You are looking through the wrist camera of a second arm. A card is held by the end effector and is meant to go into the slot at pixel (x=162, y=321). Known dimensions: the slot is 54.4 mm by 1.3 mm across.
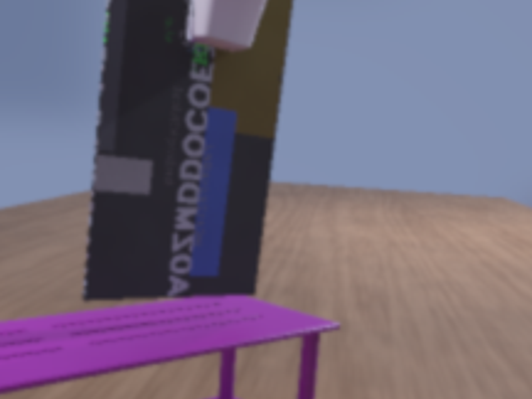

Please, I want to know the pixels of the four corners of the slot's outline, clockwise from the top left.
(73, 333), (235, 309), (238, 310), (75, 334)

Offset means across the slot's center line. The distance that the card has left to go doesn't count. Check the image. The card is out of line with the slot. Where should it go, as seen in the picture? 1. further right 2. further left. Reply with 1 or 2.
2

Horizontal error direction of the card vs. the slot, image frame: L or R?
R

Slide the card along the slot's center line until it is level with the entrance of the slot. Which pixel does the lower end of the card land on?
(175, 325)

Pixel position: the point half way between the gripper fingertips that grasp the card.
(208, 46)

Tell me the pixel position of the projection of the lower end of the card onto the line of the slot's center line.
(163, 293)

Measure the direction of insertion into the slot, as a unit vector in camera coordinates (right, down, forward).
[-0.06, 0.97, 0.24]

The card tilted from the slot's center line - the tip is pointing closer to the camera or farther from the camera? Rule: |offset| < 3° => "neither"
neither

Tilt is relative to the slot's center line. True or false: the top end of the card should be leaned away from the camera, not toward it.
False

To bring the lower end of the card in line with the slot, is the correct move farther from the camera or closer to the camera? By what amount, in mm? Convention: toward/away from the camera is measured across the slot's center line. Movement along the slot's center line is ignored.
Can't tell exactly from this view: somewhere between 3.0 mm closer and 9.0 mm farther. I'd look again from closer, or from another side.

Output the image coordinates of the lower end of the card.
(176, 297)

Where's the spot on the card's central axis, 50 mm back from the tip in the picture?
(198, 96)

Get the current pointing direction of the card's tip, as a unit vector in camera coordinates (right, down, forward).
[-0.12, 0.97, 0.20]

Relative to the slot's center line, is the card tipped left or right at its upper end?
right

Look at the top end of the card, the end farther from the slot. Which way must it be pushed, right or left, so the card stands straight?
Left

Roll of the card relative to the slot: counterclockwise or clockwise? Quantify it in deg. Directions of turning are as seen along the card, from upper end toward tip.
clockwise, 1°

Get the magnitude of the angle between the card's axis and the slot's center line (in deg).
4°
